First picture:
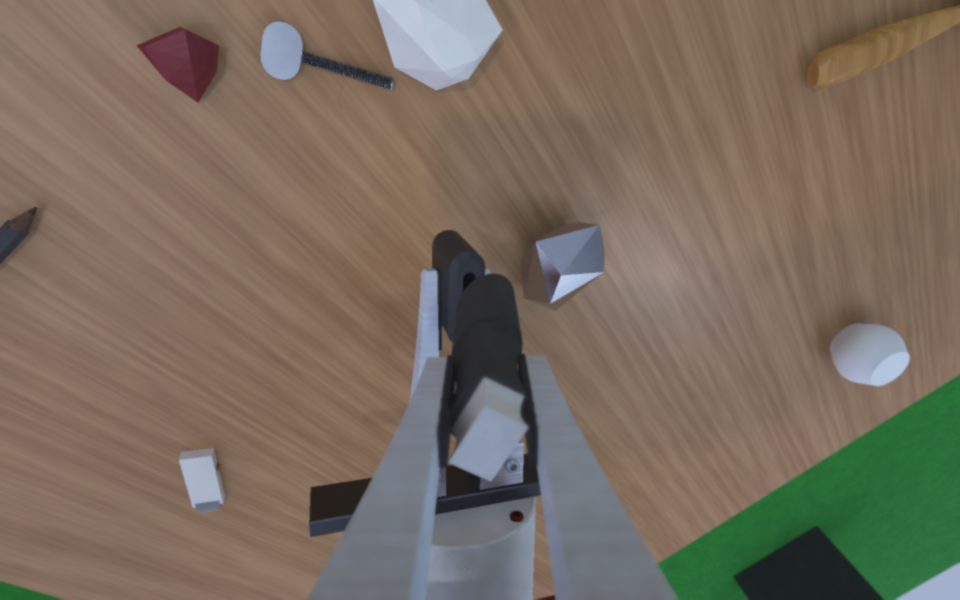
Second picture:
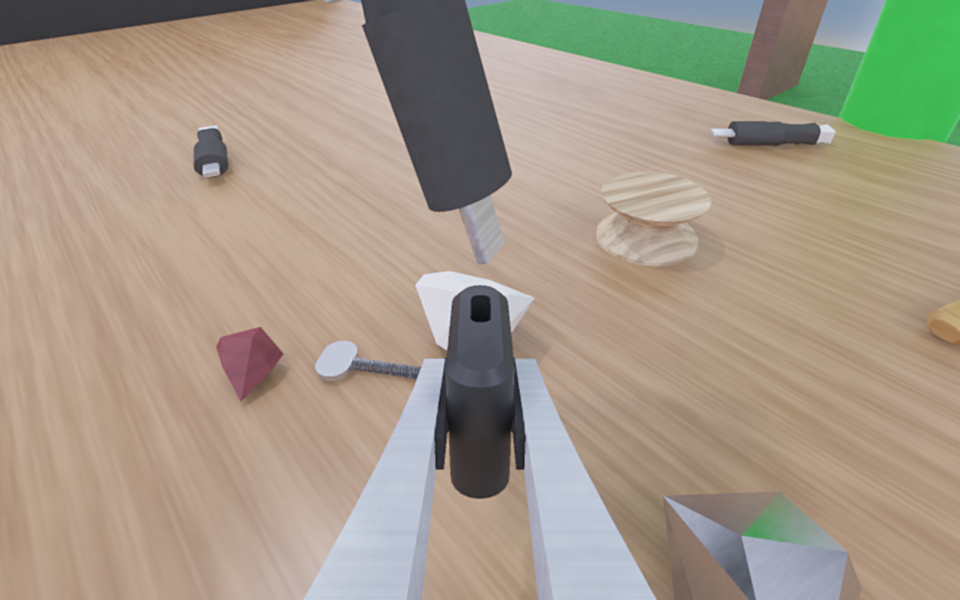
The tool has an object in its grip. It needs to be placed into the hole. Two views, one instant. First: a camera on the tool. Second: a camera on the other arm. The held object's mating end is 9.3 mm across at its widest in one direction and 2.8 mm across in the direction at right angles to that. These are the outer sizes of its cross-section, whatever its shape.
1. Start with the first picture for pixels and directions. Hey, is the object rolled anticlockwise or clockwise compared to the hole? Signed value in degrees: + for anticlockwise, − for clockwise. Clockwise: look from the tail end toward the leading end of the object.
-26

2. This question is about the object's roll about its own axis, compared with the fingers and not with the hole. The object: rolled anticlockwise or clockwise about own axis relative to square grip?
Clockwise

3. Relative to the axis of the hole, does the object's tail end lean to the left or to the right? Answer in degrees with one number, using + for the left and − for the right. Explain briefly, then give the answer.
Leading end at (485, 289)
50 mm back along its center line: (486, 370)
If it were straight, that would be at (552, 370)
The difference has a component of 63.8 px to the left
At about 4.43 px/mm, that's 63.8 / 4.43 = 14.4 mm
Its tail end leans asin(14.4 / 50) = 17° that way, so its leading end points to the right
Answer: +17

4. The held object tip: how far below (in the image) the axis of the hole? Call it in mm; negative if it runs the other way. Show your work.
Leading end at (485, 289), hole at (468, 288)
Gap along the axis ≈ 10.5 mm
Pushed straight in, it lands at (475, 277)
Its miss has a component of 9.5 px toward the top of the picture
Scale that way ≈ 2.9 px/mm
Offset = 9.5 / 2.9 = 3.3 mm
Answer: -3.3
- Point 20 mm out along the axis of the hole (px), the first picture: (487, 312)
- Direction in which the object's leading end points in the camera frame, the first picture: [0.00, -0.36, 0.93]
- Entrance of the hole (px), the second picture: (480, 308)
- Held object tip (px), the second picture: (491, 252)
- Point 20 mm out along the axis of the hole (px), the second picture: (480, 212)
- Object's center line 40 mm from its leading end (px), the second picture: (420, 30)
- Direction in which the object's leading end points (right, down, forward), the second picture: [0.29, 0.83, 0.47]
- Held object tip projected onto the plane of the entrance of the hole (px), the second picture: (490, 299)

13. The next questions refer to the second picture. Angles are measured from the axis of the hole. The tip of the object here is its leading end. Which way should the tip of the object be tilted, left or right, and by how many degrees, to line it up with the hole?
Left, 17 degrees

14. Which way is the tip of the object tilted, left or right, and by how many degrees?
Right, 17 degrees

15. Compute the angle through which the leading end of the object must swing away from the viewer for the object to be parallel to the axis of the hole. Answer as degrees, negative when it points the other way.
0
